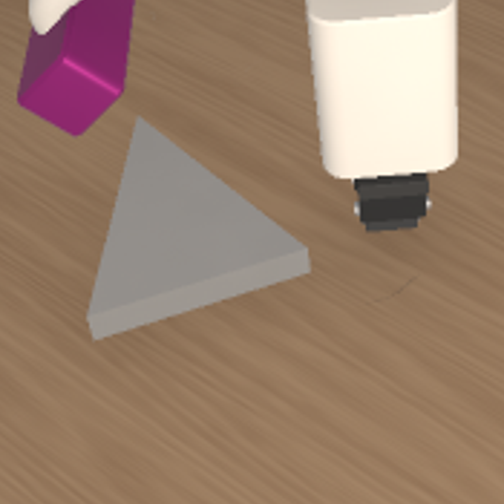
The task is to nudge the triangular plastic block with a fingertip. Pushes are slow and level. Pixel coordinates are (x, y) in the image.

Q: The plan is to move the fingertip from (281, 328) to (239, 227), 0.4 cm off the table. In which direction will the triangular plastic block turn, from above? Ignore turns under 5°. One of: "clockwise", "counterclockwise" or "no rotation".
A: counterclockwise
